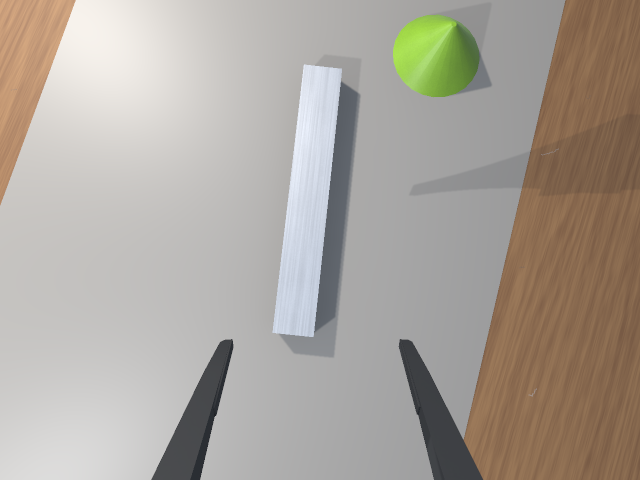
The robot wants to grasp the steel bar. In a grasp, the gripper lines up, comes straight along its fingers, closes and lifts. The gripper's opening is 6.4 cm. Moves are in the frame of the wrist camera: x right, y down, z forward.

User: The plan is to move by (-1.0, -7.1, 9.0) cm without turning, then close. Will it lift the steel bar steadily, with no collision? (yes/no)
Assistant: yes
